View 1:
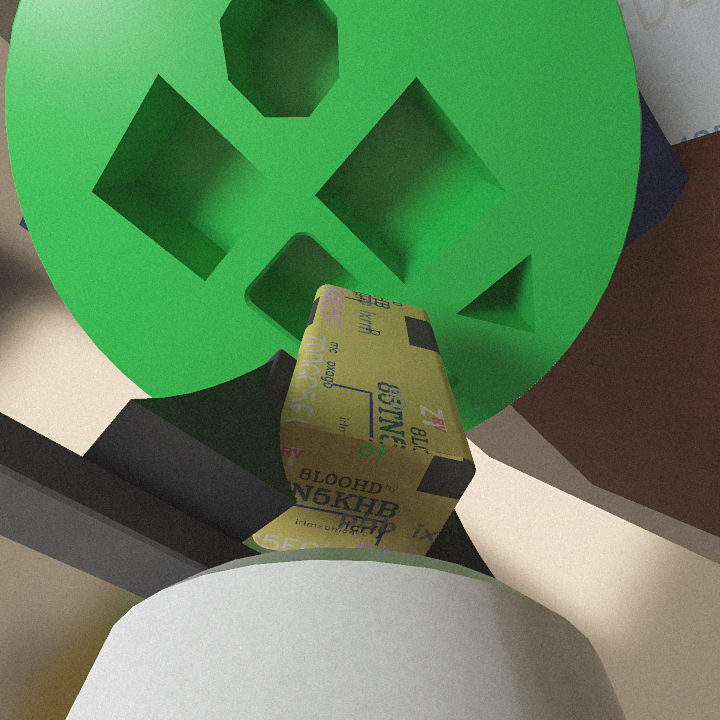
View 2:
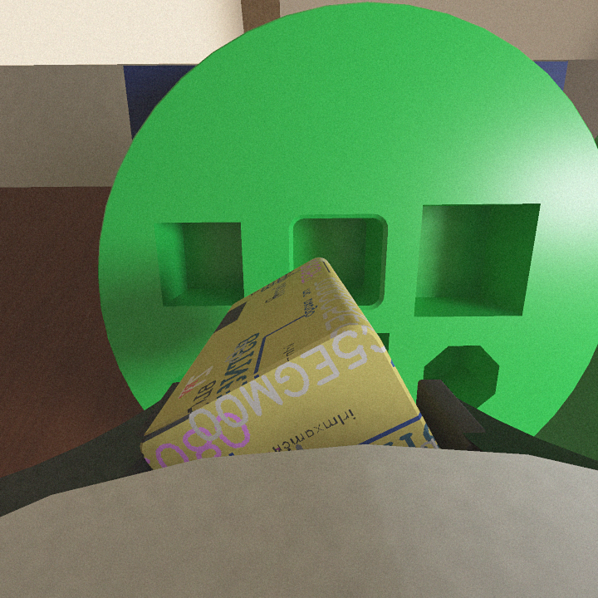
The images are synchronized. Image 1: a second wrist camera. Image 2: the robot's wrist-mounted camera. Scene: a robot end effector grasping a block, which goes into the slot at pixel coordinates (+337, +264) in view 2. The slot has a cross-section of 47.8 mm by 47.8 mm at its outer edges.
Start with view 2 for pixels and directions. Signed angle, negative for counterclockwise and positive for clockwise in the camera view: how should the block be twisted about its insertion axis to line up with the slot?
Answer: 29.2°

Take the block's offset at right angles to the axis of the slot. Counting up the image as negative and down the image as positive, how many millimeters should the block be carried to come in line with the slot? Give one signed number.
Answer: -18.8 mm

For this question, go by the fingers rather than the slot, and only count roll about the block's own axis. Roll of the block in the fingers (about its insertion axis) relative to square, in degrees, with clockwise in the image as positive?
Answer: -29.2°

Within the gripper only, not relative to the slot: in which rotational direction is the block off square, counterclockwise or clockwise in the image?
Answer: Counterclockwise

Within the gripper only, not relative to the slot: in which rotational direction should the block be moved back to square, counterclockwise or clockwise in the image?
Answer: Clockwise

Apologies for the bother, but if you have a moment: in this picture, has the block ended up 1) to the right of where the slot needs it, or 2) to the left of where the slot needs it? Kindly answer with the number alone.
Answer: 2
